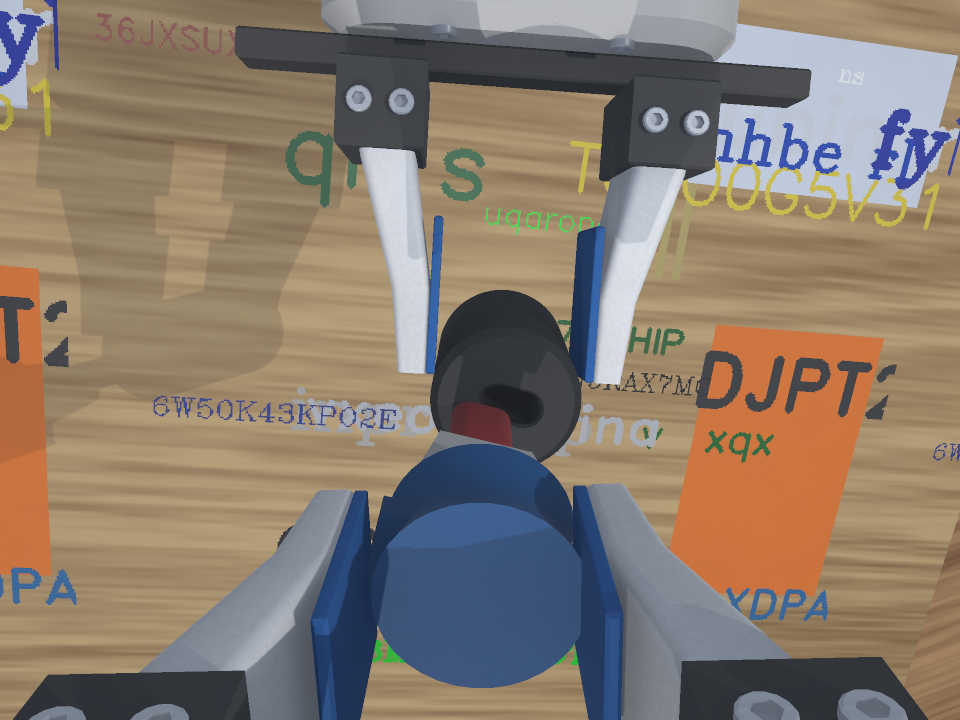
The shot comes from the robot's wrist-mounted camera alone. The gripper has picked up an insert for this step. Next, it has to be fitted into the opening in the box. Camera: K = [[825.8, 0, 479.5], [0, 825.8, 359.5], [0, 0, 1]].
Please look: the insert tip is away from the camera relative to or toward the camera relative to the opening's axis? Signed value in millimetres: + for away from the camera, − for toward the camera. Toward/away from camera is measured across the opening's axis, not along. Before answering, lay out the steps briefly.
Leading end at x=480, y=419, opening at x=510, y=405
Gap along the axis ≈ 0.3 mm
Pushed straight in, it lands at x=480, y=418
Its miss has a component of 11.3 px away from the camera
Scale that way ≈ 4.69 px/mm
Offset = 11.3 / 4.69 = 2.4 mm
Final answer: 2.4

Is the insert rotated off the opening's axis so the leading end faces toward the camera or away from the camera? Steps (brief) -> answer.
Leading end at x=480, y=419
50 mm back along its center line: x=480, y=548
If it were straight, that would be at x=480, y=539
The difference has a component of 9.2 px away from the camera
At about 6.28 px/mm, that's 9.2 / 6.28 = 1.5 mm
Its tail end leans asin(1.5 / 50) = 2° that way, so its leading end points toward the camera
Final answer: Toward

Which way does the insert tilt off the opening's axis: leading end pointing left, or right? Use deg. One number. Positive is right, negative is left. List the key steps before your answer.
Leading end at x=480, y=419
50 mm back along its center line: x=480, y=548
If it were straight, that would be at x=480, y=539
The difference has a component of 1.0 px left
At about 6.98 px/mm, that's 1.0 / 6.98 = 0.1 mm
Its tail end leans asin(0.1 / 50) = 0° that way
Final answer: 0

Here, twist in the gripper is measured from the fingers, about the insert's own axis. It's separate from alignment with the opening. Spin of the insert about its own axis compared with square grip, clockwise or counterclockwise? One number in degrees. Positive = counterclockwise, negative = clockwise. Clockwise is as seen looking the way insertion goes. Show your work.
Across its leading end, its midline runs from x=453, y=412 to x=508, y=425
Square in the fingers, that would run from x=452, y=419 to x=509, y=418
So it's rolled about 16° clockwise
Final answer: -16

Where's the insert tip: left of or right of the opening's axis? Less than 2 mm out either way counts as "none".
Left

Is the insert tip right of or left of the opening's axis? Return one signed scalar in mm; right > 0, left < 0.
-6.1
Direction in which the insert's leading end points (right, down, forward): [0.00, -0.30, 0.95]
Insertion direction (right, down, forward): [0.00, -0.28, 0.96]
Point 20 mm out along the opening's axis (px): x=514, y=443
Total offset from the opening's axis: 6.5 mm
